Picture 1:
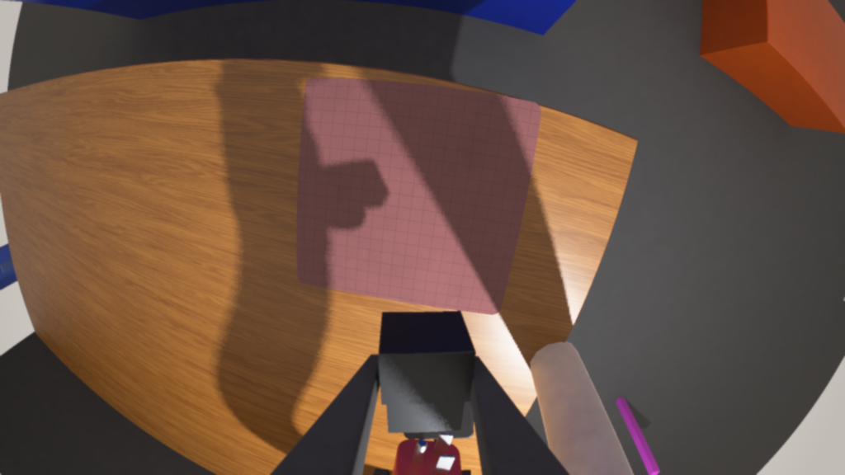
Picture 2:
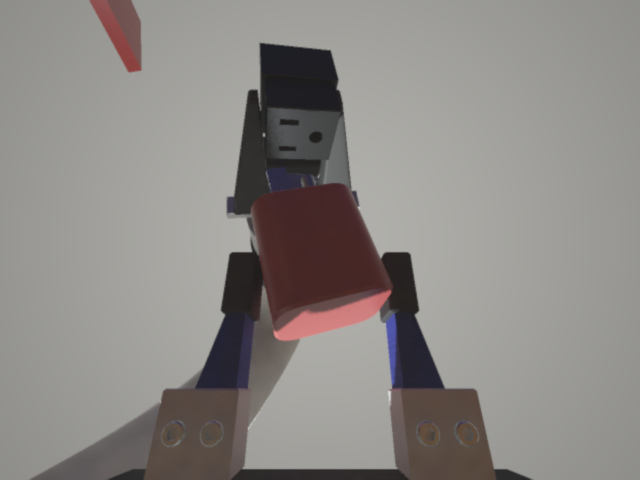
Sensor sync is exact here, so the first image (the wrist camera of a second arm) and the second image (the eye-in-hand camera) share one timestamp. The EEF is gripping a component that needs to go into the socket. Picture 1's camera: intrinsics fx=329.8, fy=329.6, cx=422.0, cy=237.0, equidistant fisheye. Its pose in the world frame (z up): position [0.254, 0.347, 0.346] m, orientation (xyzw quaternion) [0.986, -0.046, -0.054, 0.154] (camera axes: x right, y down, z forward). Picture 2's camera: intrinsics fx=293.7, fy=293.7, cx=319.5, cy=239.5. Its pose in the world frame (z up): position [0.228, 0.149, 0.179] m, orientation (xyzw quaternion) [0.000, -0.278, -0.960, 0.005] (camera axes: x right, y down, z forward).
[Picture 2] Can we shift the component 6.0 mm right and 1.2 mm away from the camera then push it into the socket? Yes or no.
No. Swing the component's rear end 8° left and 2° away from the camera, pivoting on its tip. Roll it 4° clockwise, as seen from its rear end. Then make that move, and guide it straight in.
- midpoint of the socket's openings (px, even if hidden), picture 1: [422, 410]
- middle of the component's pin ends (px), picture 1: [435, 443]
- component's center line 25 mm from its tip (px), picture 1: [426, 471]
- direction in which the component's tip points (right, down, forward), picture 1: [0.16, -0.94, -0.31]
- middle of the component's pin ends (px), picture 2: [290, 180]
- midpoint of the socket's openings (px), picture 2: [301, 136]
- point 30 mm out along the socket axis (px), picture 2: [309, 196]
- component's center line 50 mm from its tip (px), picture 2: [331, 315]
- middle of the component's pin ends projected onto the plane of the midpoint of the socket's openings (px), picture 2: [285, 135]
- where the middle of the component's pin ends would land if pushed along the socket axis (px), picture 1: [437, 409]

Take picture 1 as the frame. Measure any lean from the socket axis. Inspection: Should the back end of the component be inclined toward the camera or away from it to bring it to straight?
The back end should be inclined 3° toward the camera.

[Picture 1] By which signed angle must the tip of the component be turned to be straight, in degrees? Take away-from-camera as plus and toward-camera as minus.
+3°
